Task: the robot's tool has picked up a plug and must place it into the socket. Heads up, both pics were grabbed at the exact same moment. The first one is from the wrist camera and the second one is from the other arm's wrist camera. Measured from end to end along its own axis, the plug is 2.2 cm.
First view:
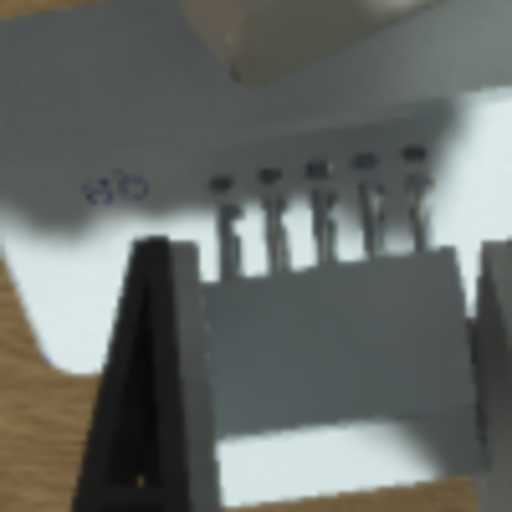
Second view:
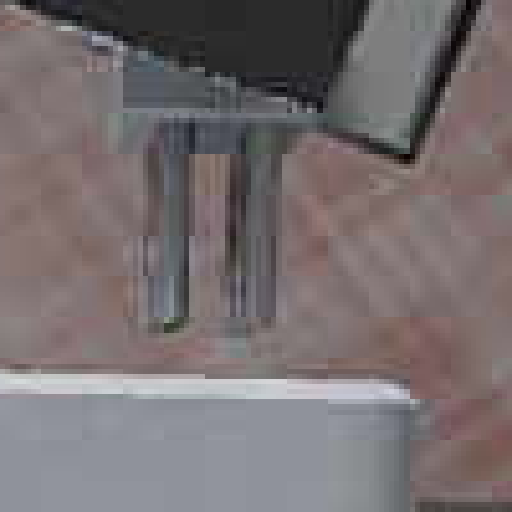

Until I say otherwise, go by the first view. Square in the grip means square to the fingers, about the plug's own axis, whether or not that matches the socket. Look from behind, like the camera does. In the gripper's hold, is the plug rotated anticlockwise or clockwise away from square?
It's rotated anticlockwise by 14 degrees.
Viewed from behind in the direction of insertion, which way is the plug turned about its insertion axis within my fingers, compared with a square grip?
Anticlockwise
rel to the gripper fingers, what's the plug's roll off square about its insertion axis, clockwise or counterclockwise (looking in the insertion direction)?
counterclockwise
